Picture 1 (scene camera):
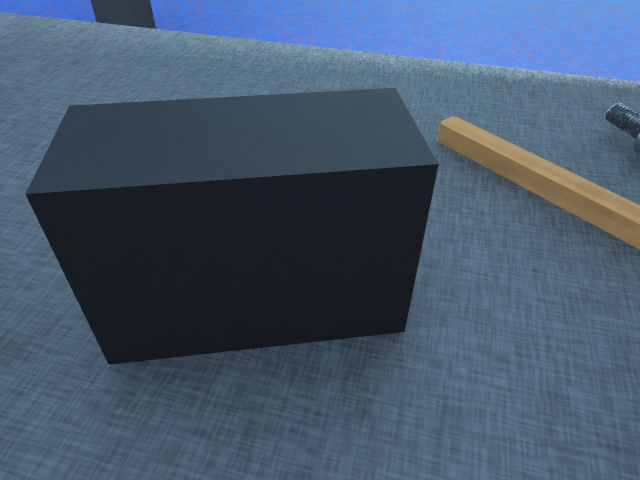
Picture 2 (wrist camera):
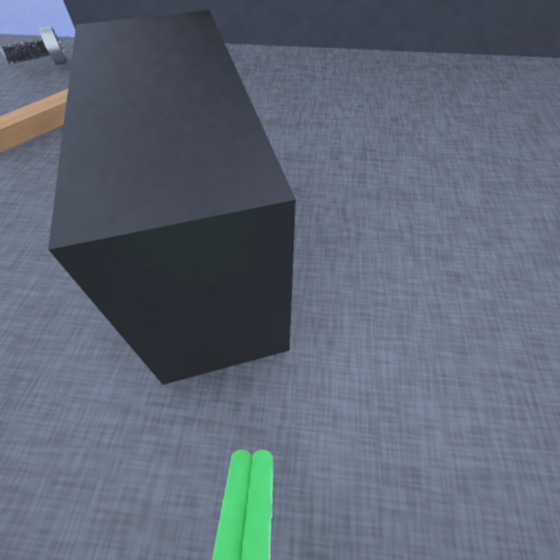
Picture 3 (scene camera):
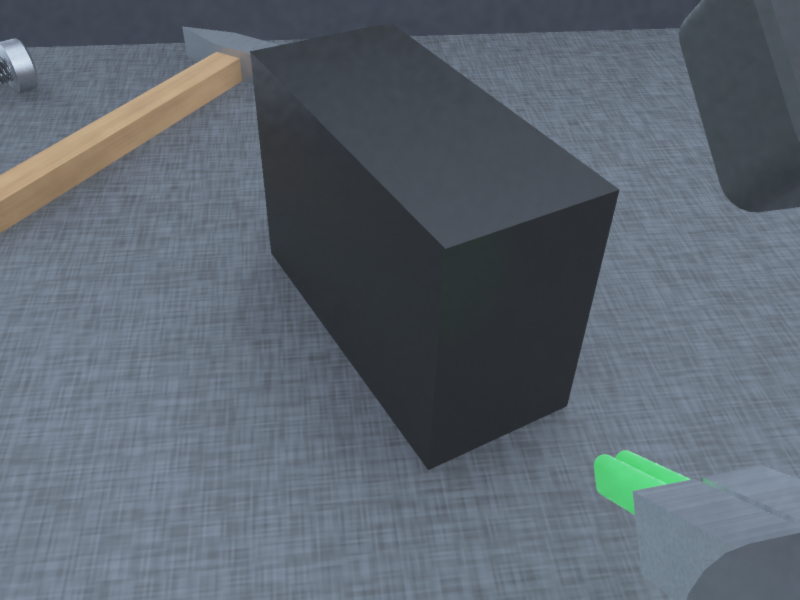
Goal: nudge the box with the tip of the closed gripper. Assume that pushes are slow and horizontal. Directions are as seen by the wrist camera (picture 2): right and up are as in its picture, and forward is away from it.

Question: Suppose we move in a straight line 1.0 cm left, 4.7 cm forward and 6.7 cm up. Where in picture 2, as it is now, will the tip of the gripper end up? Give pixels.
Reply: (240, 266)

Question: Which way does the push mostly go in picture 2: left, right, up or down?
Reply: up

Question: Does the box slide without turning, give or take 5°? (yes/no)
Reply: no

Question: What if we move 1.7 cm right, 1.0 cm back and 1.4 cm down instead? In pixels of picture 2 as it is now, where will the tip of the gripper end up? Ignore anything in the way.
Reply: (307, 524)

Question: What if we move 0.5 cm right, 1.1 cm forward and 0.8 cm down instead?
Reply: (267, 469)

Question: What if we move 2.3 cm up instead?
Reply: (252, 392)

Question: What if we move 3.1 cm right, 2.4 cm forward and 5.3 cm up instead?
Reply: (335, 298)

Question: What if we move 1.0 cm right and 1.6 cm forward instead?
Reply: (281, 439)
